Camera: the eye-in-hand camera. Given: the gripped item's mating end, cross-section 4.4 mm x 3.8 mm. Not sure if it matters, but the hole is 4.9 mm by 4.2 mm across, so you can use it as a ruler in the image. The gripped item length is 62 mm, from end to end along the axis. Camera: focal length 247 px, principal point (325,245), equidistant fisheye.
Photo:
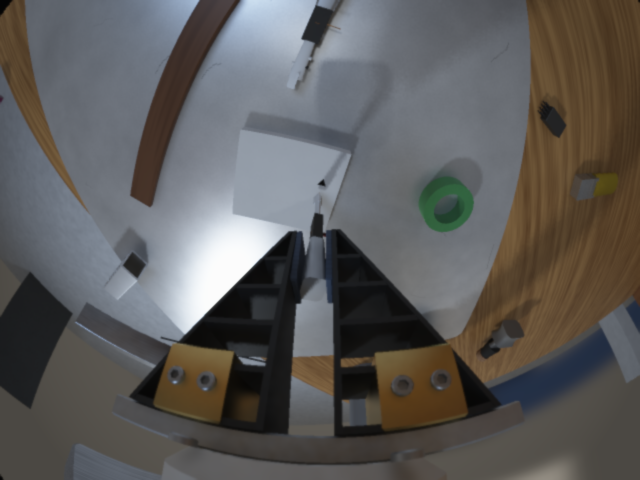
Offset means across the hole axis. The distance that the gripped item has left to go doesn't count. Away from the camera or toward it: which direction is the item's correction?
Toward the camera.

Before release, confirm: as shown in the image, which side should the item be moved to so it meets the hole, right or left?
Right
